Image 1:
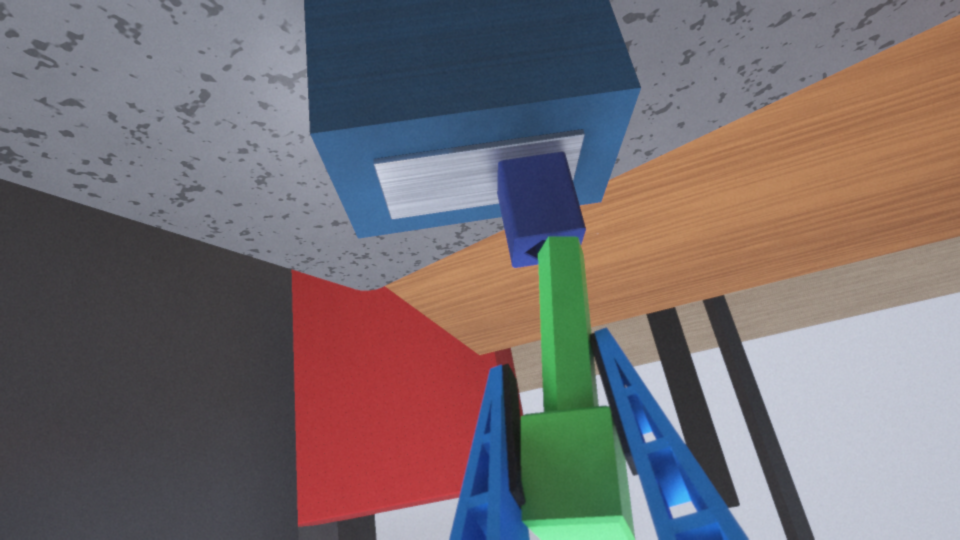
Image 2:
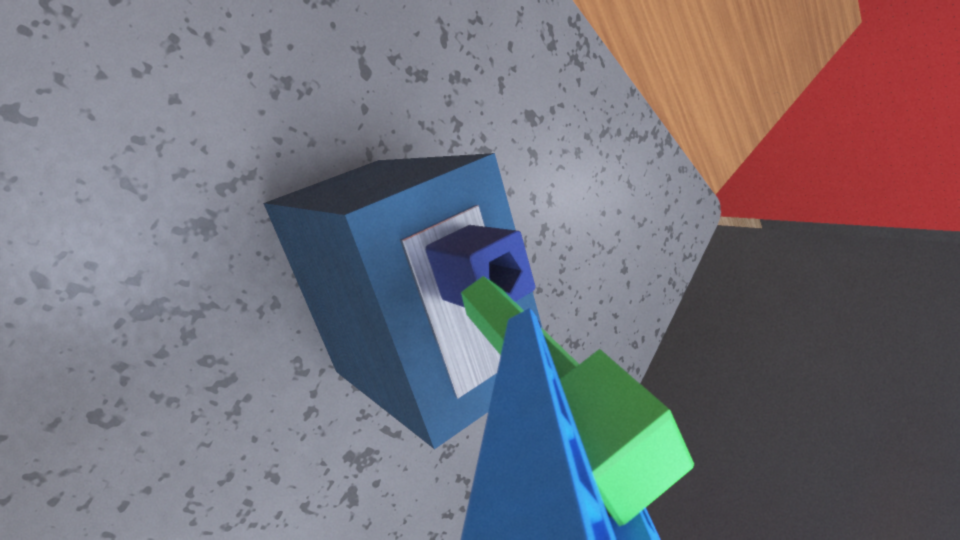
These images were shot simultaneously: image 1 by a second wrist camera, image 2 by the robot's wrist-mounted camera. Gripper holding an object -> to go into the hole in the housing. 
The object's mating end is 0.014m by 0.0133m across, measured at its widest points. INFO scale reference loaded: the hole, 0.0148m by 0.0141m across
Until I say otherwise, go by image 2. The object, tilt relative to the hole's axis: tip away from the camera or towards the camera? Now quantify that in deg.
4° away
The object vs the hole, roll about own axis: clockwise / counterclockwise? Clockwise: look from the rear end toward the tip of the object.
Counterclockwise
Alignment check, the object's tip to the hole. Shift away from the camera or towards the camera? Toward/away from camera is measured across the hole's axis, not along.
Away
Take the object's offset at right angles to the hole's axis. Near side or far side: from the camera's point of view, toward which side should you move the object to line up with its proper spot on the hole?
Far side
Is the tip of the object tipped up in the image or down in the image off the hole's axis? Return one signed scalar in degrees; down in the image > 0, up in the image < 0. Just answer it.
-17
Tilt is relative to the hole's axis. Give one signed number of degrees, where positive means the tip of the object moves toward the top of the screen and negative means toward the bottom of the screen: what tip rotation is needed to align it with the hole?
-17
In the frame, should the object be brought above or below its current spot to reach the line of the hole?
Above
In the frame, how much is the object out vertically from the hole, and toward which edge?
9.5 mm, toward the bottom edge
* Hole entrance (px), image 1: (547, 249)
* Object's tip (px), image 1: (561, 249)
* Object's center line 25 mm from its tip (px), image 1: (566, 318)
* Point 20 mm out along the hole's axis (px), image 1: (560, 304)
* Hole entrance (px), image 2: (504, 273)
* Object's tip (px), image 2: (480, 296)
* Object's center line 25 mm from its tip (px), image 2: (517, 335)
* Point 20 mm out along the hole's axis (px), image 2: (543, 282)
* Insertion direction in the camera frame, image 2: [-0.57, -0.13, 0.81]
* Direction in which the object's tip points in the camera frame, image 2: [-0.41, -0.40, 0.82]
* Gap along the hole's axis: 8.6 mm
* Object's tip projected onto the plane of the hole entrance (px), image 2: (465, 292)
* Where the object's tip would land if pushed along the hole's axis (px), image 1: (555, 225)
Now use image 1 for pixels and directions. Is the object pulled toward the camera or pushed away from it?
pulled
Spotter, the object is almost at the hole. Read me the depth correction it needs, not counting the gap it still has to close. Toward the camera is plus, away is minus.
-16.2 mm
